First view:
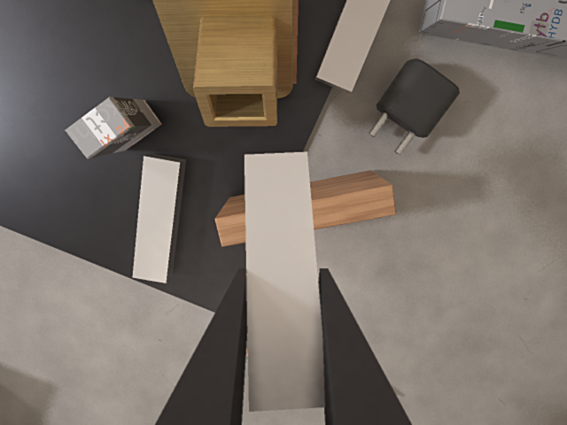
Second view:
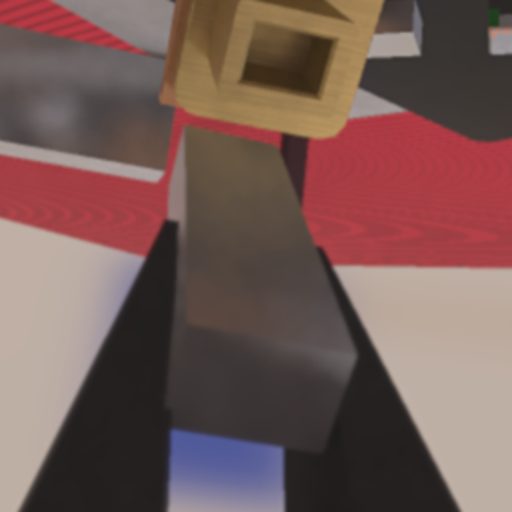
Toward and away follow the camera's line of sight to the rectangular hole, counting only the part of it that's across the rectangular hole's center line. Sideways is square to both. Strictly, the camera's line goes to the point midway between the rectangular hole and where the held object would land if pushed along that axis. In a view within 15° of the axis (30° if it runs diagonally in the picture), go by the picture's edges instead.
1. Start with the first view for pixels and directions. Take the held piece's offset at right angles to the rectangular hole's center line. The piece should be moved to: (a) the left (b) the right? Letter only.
a

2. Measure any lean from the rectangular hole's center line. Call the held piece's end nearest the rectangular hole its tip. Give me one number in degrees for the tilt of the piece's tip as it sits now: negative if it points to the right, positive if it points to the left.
+3°

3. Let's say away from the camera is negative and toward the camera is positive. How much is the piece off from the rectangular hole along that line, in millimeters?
+20.1 mm

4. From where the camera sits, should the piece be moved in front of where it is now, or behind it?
behind

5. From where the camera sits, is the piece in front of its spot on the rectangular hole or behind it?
in front
